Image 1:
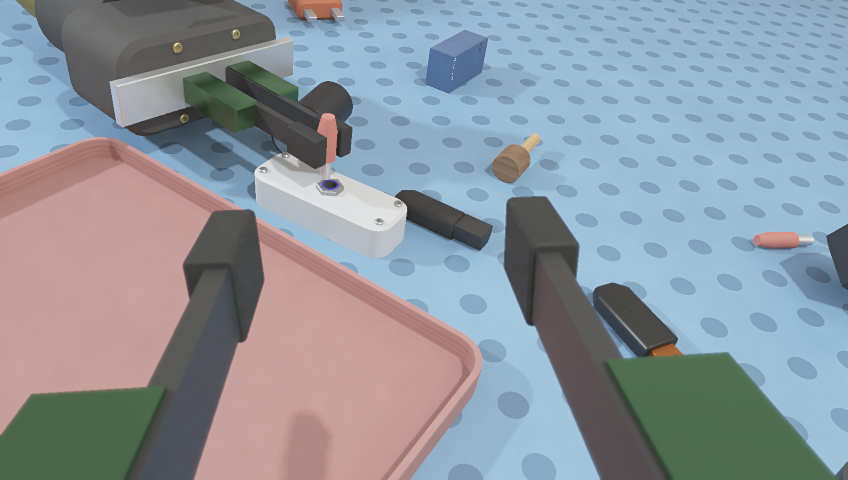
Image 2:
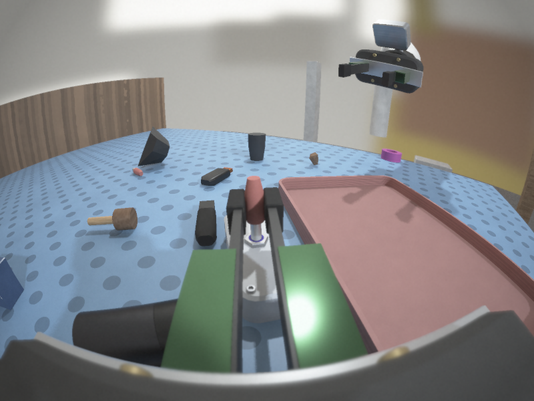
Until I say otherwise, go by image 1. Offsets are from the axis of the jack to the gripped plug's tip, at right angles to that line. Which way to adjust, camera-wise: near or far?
Near.

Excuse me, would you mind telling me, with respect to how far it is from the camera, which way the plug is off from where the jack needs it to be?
Too far from the camera

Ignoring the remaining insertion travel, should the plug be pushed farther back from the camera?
No.

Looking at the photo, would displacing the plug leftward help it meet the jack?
No

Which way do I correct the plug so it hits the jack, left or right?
right
